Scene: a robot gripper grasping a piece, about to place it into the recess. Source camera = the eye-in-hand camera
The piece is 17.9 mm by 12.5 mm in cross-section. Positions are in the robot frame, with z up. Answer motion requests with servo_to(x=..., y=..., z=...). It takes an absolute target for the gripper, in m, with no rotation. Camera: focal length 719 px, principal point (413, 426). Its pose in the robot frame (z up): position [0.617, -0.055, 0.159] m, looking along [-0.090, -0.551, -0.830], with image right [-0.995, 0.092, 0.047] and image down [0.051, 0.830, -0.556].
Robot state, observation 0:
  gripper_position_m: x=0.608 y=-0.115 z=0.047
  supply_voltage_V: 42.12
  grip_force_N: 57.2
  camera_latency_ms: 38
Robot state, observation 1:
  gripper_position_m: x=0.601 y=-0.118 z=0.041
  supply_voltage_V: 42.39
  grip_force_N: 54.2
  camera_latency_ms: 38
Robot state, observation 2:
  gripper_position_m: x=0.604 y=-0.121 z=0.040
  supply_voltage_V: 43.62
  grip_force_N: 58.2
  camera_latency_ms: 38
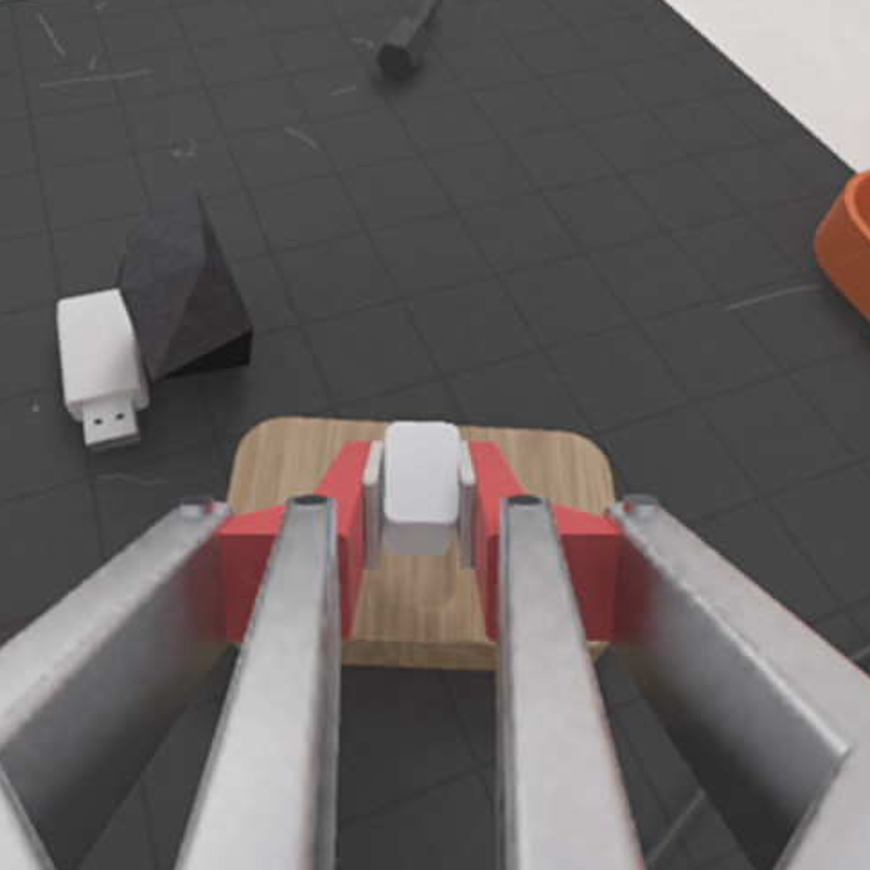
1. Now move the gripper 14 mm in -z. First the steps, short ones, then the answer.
Now at x=0.604 y=-0.121 z=0.040
Move by x=0.000 y=0.000 z=-0.014
x: 0.604 + 0.000 = 0.604
y: -0.121 + 0.000 = -0.121
z: 0.040 - 0.014 = 0.026
=> servo_to(x=0.604, y=-0.121, z=0.026)
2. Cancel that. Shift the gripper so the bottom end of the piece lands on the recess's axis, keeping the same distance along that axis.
servo_to(x=0.604, y=-0.118, z=0.040)
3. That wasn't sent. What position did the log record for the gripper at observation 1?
x=0.601 y=-0.118 z=0.041
